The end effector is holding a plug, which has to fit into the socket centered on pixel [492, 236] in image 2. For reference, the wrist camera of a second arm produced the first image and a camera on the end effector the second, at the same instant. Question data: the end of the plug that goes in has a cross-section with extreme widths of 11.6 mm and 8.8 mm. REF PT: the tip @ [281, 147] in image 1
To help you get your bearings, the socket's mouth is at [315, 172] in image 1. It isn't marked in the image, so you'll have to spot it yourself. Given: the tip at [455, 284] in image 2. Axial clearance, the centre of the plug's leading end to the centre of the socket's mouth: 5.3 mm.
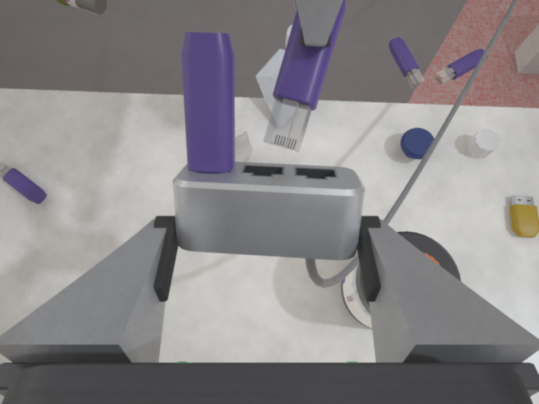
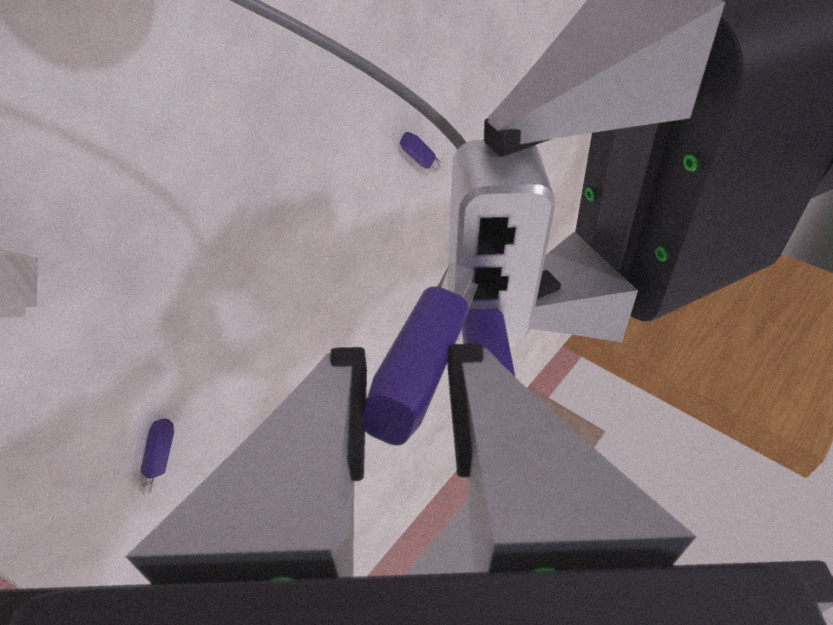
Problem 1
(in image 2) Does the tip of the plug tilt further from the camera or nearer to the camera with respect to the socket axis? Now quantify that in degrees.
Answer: 17° further

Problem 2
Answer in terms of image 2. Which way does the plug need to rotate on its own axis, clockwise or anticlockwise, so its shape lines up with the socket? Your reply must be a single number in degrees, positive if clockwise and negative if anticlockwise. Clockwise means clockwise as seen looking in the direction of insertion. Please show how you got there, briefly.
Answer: Across its tip, its midline runs from [440, 277] to [471, 290]
Matched to the socket, that would run from [439, 281] to [472, 286]
So it's rolled about 14° clockwise
Answer: -14

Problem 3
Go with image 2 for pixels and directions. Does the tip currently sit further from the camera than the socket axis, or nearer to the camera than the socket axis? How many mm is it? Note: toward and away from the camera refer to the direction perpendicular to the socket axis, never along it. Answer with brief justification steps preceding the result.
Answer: Image 2: tip at [455, 284], socket at [492, 236]
Image 1: tip at [281, 147], socket at [315, 172]
Let g be the gap along the axis, d the offset away from image 2's camera, and s the offset to the right in image 2
s ≈ -11.2 mm
In image 2 it looks 10.3 mm out along the axis: 0.64 g + 0.77 d + 0.04 s = 10.3
In image 1 it looks 7.7 mm out along the axis: 0.95 g - 0.08 d - 0.31 s = 7.7
Solving: g = 5.3 mm, d = 9.6 mm
Answer: 9.6 mm further

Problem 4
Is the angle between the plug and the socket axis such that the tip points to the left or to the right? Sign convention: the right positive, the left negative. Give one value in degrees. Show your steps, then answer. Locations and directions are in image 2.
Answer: Tip at [455, 284]
50 mm back along its center line: [395, 405]
If it were straight, that would be at [475, 451]
The difference has a component of 68.2 px to the left
At about 4.96 px/mm, that's 68.2 / 4.96 = 13.8 mm
Its rear end leans asin(13.8 / 50) = 16° that way, so its tip points to the right
Answer: +16

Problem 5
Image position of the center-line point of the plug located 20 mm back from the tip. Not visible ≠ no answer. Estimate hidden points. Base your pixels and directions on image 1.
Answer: [298, 89]

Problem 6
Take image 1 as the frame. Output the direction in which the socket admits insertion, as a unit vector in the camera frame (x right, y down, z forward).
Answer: [-0.03, 0.91, 0.40]

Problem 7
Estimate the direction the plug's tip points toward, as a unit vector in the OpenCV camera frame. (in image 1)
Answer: [-0.28, 0.96, 0.09]

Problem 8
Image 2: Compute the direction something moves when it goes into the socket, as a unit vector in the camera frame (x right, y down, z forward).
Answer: [-0.03, -0.73, 0.69]

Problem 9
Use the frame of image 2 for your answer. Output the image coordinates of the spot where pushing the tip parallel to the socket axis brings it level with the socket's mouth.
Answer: [454, 270]

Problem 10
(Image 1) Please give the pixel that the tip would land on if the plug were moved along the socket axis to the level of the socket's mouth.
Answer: [280, 162]

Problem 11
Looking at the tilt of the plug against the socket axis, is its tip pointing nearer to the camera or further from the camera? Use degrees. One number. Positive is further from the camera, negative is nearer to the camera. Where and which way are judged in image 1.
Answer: -20
